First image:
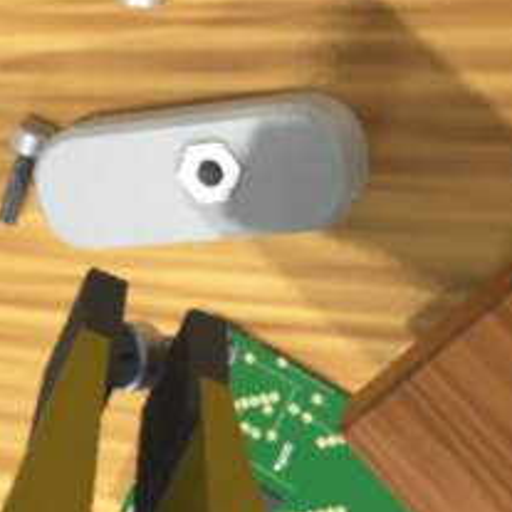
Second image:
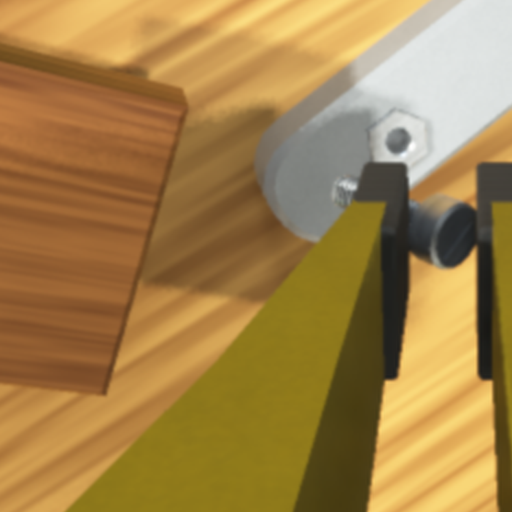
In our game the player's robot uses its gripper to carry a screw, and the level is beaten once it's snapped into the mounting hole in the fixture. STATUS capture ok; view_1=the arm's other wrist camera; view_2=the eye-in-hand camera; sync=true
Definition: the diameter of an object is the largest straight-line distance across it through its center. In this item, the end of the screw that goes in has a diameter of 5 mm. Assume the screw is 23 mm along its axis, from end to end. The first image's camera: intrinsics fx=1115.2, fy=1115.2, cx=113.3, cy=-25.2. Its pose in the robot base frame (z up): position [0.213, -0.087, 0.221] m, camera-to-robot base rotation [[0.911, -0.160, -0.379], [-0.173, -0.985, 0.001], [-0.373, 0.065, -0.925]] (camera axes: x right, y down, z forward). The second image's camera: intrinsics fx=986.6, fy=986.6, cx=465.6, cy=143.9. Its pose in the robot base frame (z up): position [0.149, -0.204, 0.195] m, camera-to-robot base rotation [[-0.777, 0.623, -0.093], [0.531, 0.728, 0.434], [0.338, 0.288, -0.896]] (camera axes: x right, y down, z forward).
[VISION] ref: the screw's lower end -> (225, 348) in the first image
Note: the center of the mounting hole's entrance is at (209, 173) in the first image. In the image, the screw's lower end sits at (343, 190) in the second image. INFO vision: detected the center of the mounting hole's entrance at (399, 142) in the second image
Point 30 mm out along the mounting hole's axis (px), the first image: (157, 213)
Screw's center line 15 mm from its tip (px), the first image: (158, 353)
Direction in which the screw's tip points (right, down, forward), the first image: [0.71, 0.18, 0.68]
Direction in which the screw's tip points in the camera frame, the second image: [-0.74, -0.24, 0.63]
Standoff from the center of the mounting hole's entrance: 43.7 mm
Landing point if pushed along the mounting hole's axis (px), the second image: (290, 113)
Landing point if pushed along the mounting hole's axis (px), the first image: (289, 262)
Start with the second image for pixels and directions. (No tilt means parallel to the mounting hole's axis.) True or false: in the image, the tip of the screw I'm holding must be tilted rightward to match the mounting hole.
True
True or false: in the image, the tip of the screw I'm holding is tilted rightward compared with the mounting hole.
False
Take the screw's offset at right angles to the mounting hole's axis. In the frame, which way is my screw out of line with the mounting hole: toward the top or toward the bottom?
top
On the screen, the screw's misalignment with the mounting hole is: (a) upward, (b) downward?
(a) upward
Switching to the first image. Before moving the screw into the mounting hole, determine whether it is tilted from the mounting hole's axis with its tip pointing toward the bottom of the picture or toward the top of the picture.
Down
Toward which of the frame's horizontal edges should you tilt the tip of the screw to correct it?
Toward the top edge
